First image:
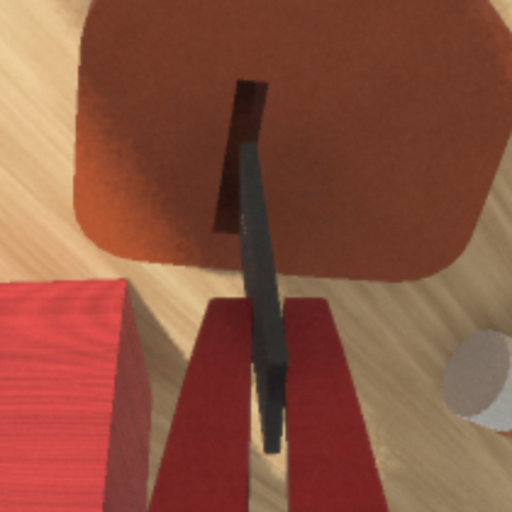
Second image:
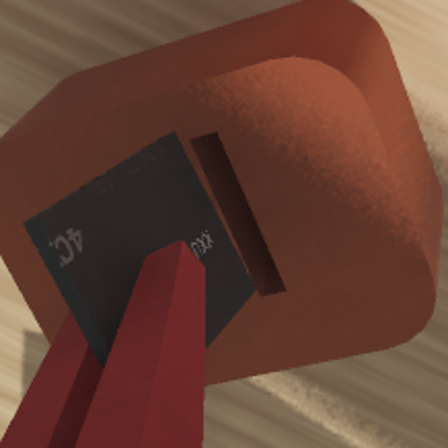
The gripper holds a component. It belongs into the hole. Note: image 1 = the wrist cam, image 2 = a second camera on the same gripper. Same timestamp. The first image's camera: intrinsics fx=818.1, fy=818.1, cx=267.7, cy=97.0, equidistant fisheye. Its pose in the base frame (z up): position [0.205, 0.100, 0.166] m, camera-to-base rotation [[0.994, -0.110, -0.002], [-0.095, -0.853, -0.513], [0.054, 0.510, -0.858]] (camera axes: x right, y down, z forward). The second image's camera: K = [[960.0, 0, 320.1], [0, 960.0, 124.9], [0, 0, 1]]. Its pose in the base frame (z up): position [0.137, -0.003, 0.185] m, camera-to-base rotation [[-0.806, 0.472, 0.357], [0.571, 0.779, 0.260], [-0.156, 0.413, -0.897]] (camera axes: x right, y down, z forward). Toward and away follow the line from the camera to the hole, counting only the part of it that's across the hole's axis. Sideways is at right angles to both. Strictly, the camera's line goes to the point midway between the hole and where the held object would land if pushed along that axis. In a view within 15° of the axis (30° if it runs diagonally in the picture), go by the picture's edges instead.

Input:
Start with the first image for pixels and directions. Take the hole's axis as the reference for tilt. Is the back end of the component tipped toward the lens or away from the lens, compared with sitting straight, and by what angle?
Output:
Away from the lens, 11°
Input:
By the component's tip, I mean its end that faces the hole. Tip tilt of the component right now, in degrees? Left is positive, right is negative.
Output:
+3°
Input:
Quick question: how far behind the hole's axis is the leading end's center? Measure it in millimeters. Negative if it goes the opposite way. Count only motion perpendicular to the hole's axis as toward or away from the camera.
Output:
4
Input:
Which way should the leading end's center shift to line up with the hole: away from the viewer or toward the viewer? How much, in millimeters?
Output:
4 mm toward
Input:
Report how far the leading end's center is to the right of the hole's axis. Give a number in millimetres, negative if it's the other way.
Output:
1
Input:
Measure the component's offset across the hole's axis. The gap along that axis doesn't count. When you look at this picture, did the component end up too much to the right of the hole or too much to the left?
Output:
right
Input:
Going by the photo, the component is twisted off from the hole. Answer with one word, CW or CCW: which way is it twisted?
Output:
CCW
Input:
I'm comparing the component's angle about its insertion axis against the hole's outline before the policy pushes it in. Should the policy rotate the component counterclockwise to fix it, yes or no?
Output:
No.
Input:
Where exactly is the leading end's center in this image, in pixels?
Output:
(247, 203)
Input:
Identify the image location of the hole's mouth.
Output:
(238, 162)
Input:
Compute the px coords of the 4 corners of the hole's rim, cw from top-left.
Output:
(237, 79), (268, 82), (240, 234), (212, 232)
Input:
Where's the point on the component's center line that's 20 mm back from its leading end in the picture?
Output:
(263, 326)
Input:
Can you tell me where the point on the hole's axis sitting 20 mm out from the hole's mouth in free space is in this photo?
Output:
(243, 258)
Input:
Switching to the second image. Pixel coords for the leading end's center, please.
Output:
(210, 213)
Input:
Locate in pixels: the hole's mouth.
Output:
(239, 217)
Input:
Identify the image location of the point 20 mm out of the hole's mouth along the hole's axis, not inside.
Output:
(200, 301)
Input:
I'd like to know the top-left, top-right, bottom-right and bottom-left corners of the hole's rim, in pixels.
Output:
(189, 139), (216, 131), (287, 291), (260, 297)
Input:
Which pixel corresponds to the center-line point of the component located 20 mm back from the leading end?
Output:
(139, 274)
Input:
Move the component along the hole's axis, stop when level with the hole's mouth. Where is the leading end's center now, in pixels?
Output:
(218, 197)
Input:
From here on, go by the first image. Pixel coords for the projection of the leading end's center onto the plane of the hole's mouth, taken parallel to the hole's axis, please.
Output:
(246, 184)
